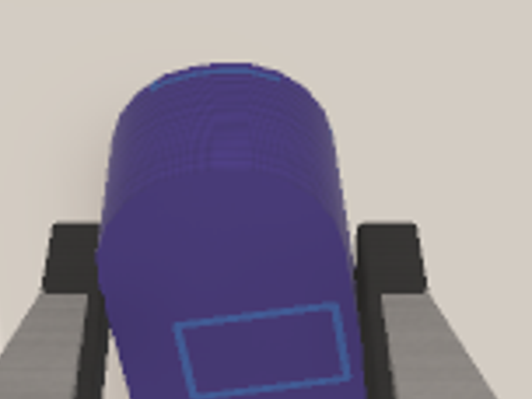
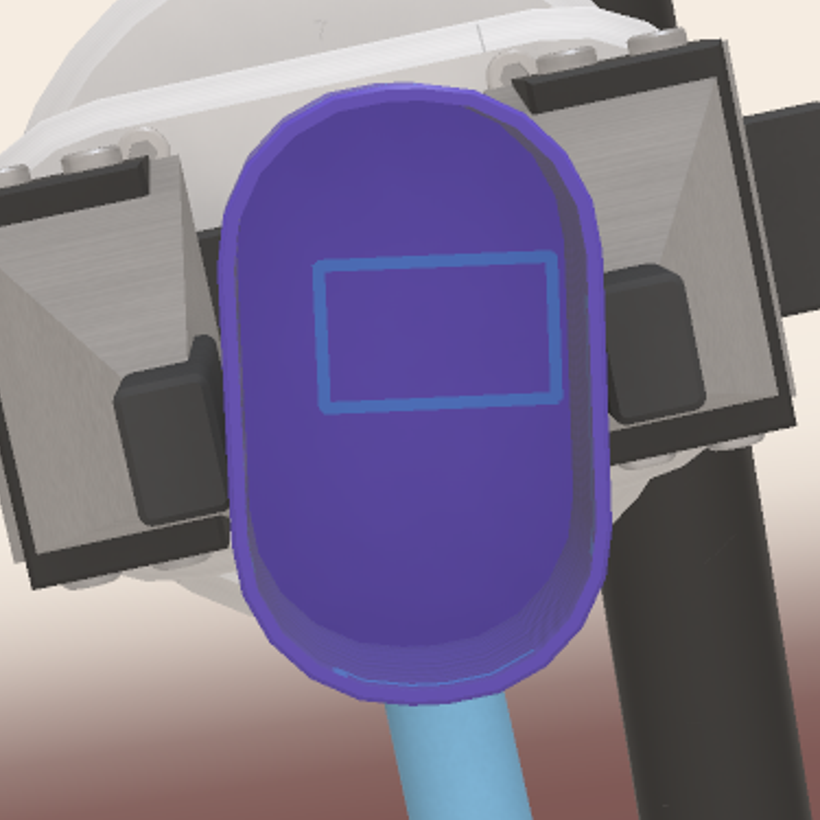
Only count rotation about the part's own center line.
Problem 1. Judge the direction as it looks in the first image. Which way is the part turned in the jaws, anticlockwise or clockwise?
anticlockwise

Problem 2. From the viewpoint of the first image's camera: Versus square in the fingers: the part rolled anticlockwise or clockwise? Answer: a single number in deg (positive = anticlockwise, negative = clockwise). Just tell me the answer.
10

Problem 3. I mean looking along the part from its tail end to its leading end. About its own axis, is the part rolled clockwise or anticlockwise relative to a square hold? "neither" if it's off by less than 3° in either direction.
anticlockwise
